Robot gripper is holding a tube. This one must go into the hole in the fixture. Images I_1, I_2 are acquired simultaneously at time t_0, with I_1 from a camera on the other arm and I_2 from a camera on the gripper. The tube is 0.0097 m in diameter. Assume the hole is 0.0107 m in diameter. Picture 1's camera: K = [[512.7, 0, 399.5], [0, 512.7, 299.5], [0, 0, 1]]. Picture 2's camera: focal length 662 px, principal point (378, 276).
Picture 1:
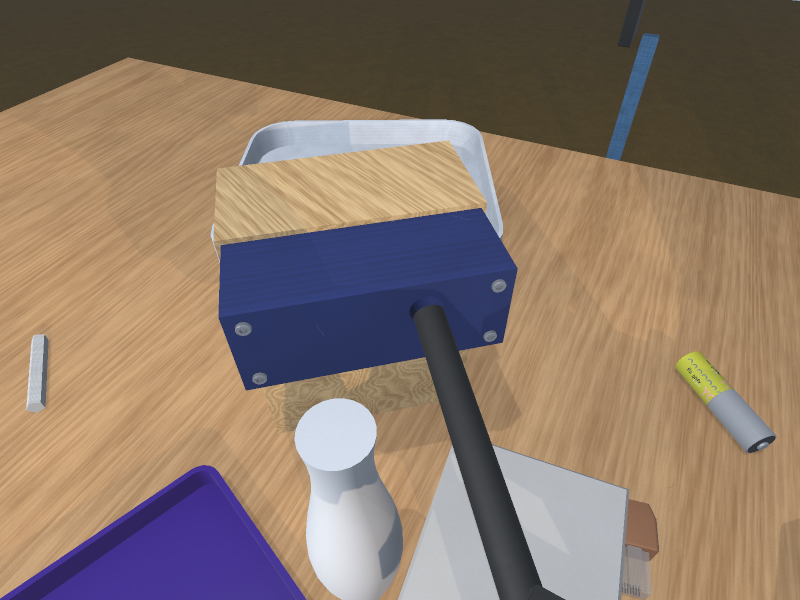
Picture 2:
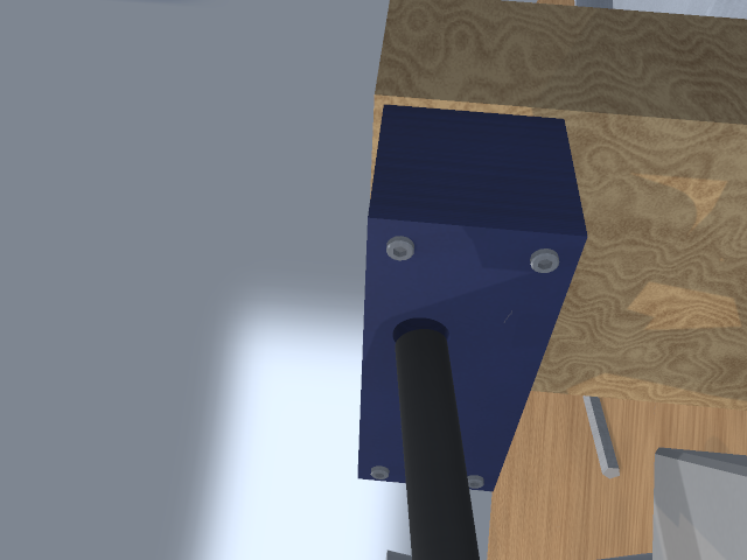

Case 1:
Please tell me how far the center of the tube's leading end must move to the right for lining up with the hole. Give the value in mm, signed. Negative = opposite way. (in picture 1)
-0.2
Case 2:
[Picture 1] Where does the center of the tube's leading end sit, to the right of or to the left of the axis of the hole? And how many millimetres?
0.2 mm right
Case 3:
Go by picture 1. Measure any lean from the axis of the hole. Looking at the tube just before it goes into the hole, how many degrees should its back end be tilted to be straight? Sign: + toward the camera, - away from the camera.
+7°
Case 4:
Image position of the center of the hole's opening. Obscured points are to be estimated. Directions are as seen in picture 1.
(426, 309)
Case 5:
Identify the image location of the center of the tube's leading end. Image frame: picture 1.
(428, 314)
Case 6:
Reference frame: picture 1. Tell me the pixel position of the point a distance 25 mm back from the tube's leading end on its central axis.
(452, 386)
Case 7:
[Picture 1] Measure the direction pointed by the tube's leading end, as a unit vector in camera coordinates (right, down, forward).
[-0.23, -0.77, 0.60]
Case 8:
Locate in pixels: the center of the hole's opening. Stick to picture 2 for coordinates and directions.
(421, 336)
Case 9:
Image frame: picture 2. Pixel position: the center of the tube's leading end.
(421, 345)
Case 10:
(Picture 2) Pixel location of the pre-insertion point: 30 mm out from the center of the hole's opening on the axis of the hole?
(413, 487)
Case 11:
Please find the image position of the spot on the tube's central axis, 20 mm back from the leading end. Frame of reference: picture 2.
(432, 443)
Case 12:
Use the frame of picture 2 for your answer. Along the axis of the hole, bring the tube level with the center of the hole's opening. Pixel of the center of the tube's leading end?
(421, 335)
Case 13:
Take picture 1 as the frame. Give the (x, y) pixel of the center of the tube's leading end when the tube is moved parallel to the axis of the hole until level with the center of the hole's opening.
(426, 309)
